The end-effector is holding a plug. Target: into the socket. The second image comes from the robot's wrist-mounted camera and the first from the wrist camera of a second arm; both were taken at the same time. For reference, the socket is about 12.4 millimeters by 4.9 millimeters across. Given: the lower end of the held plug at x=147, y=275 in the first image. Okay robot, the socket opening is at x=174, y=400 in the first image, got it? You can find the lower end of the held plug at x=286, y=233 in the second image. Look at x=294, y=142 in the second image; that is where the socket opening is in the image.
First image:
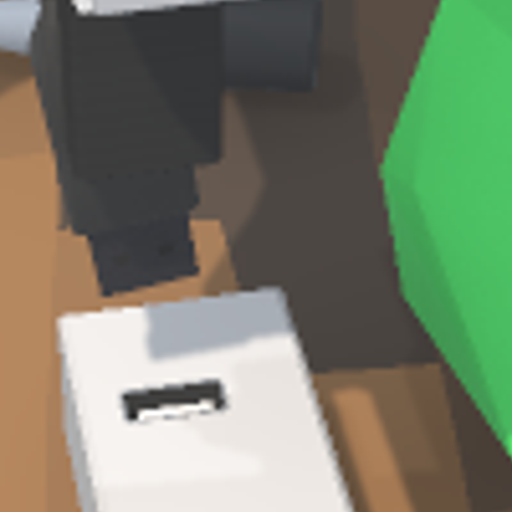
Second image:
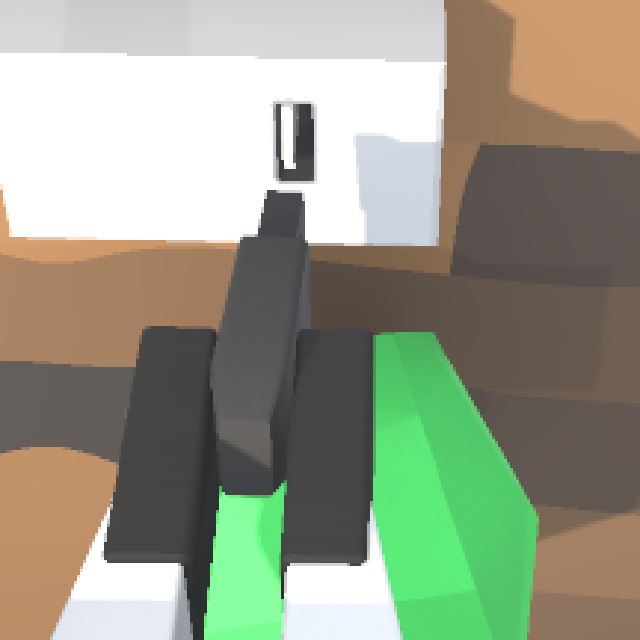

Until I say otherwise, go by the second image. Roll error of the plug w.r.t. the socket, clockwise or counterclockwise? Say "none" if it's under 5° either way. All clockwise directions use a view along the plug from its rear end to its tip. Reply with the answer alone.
none
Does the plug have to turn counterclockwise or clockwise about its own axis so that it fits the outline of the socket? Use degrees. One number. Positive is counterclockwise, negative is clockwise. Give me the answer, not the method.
-1
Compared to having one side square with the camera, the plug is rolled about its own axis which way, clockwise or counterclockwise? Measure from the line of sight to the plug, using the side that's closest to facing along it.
counterclockwise
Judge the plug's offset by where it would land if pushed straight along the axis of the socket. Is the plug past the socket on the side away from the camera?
No
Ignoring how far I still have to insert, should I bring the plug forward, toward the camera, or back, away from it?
I should bring it back.
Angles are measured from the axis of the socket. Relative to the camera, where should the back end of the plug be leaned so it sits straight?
Away from the camera
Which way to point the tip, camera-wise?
Toward the camera.
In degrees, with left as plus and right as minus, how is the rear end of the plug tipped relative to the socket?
+3°
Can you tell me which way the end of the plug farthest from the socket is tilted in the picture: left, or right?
Left
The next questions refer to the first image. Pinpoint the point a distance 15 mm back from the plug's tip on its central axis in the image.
x=128, y=184
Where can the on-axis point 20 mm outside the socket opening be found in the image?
x=172, y=283
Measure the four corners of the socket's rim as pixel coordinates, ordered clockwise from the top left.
x=122, y=393, x=218, y=380, x=226, y=407, x=128, y=421
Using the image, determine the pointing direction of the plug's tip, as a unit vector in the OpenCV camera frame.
[0.13, 0.68, 0.72]
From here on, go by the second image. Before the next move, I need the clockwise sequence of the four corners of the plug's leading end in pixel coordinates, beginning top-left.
x=265, y=188, x=304, y=190, x=306, y=275, x=269, y=274
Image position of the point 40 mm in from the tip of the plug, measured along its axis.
x=247, y=448
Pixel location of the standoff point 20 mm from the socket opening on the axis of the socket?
x=285, y=242
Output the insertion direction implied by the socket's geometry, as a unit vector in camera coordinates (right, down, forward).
[0.00, -0.69, 0.72]
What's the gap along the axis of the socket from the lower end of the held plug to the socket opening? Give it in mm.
22 mm
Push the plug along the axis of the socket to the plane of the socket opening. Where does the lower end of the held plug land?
x=296, y=124
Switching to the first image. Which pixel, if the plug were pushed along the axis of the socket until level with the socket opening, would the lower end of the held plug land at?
x=151, y=402
